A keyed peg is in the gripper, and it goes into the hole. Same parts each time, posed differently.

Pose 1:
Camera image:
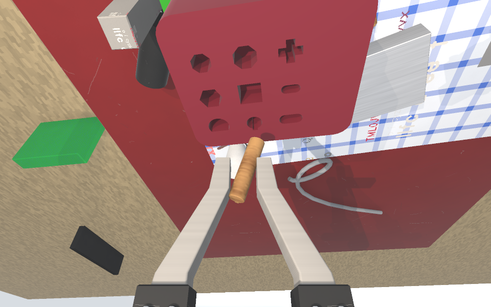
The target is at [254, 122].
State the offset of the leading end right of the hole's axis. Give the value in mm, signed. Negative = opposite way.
1
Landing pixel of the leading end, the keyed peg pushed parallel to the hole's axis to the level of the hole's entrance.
[256, 118]
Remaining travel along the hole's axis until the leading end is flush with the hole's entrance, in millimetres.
17 mm

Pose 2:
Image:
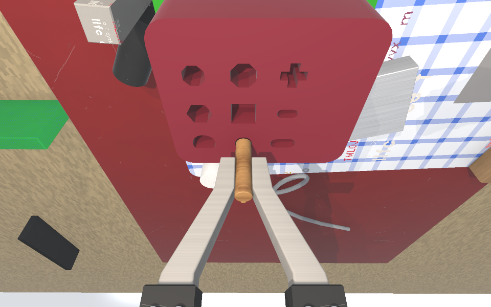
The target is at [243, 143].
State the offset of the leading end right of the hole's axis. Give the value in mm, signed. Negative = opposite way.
0
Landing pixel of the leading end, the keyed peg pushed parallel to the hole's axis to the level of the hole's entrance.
[243, 143]
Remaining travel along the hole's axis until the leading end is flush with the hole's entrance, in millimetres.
0 mm

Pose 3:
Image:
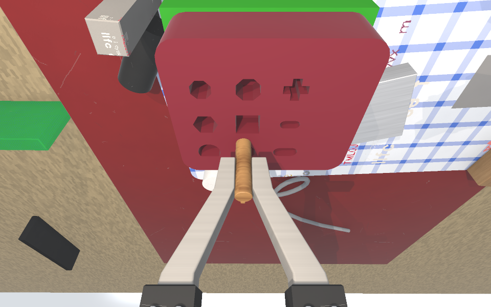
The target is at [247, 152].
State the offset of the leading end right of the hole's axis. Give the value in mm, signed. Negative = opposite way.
-2
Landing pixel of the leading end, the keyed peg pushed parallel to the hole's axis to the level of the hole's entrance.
[243, 143]
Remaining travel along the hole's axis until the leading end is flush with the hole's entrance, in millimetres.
0 mm

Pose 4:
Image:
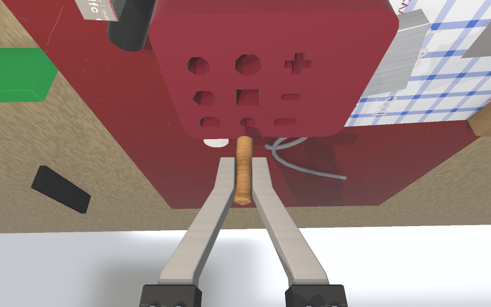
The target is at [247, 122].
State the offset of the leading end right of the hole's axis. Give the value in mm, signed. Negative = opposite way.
-2
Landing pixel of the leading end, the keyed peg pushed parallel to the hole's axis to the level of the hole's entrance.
[244, 119]
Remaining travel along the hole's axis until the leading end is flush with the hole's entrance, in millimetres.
13 mm

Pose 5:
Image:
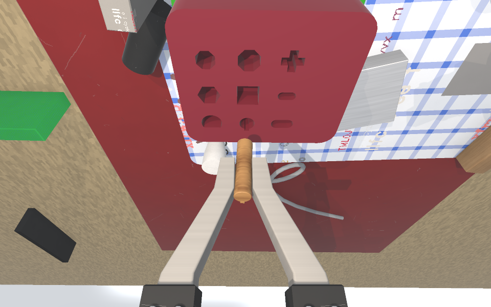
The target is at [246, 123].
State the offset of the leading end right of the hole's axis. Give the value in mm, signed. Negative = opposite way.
-1
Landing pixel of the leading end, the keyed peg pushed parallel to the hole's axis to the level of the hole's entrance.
[244, 118]
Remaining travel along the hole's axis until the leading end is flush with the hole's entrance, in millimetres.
19 mm

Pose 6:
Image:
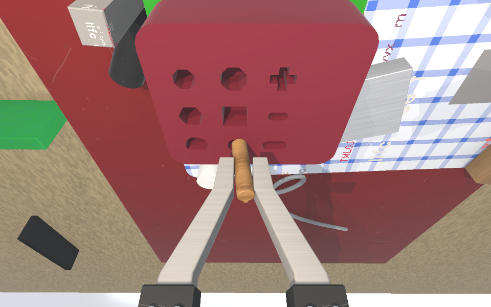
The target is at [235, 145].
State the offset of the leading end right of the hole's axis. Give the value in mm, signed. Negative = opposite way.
2
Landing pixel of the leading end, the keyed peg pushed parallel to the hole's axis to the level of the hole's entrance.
[239, 143]
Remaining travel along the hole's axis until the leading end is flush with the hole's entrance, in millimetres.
1 mm
